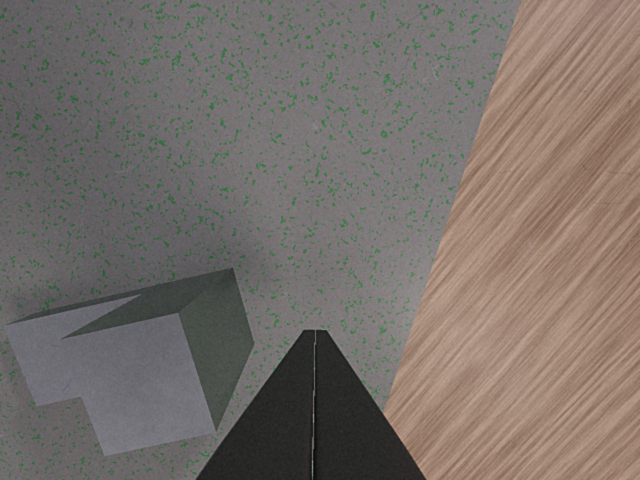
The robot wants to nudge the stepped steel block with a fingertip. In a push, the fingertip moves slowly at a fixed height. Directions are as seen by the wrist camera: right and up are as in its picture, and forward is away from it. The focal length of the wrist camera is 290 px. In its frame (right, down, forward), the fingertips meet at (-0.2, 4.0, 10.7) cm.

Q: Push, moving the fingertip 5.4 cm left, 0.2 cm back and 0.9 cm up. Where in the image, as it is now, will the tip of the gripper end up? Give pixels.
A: (166, 324)

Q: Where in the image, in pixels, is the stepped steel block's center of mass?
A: (153, 342)

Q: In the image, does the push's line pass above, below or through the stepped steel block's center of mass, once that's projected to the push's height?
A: Above it

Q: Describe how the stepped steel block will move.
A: It slides, and turns counterclockwise by about 5° (seen from above).

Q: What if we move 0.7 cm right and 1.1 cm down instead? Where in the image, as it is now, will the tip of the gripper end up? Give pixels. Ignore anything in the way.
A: (333, 375)

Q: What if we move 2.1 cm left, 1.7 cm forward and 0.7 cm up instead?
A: (265, 317)

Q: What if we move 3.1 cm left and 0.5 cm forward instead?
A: (234, 341)

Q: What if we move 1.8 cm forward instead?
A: (315, 331)

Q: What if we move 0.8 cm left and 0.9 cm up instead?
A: (294, 322)
